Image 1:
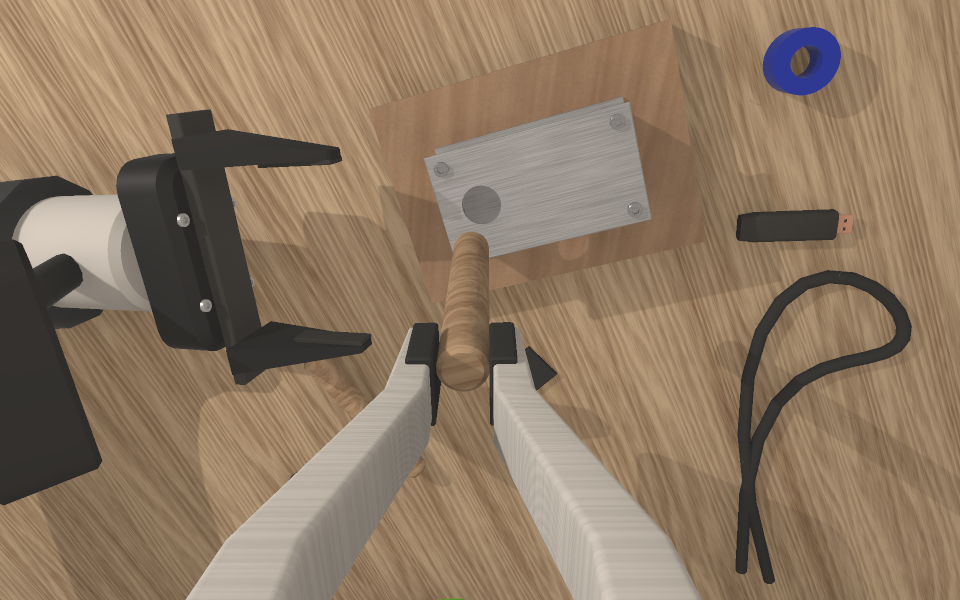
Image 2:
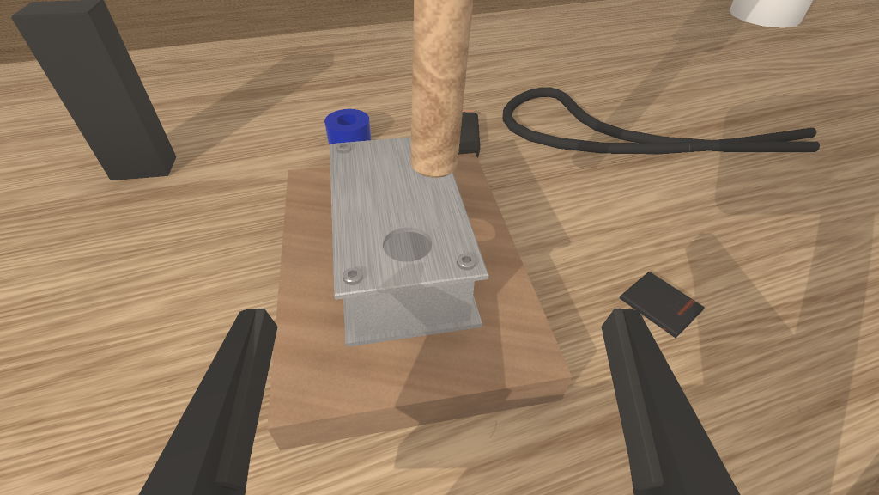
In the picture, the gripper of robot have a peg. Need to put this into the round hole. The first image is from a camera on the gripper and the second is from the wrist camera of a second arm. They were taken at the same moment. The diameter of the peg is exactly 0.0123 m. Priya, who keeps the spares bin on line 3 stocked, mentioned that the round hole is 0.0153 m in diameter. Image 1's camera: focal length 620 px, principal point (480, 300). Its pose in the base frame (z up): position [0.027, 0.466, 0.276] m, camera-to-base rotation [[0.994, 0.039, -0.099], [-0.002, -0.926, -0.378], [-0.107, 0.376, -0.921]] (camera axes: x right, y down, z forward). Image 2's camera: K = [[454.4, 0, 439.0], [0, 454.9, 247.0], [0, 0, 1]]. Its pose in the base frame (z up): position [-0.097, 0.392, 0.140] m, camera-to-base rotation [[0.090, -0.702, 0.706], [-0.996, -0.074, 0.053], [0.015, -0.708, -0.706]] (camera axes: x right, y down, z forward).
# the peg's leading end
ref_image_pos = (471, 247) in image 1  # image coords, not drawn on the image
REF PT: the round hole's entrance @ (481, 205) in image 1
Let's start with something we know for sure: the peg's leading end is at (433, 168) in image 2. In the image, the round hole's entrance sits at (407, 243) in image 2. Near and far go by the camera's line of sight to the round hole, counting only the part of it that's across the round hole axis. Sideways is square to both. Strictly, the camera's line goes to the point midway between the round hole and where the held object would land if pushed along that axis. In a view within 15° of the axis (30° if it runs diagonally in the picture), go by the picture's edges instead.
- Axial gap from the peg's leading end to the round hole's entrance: 2.91 cm
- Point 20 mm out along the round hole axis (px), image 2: (405, 192)
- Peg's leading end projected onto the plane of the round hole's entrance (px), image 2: (433, 246)
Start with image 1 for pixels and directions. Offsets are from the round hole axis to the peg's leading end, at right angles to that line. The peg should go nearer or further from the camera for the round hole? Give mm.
Nearer, 7.6 mm.
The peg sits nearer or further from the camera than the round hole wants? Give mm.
Further, 7.6 mm.
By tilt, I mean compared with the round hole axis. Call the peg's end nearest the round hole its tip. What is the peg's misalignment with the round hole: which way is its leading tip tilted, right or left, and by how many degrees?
Left, 6 degrees
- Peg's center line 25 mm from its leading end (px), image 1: (469, 273)
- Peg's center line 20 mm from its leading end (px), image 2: (438, 93)
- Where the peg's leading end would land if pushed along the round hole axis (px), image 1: (480, 225)
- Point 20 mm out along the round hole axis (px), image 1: (475, 218)
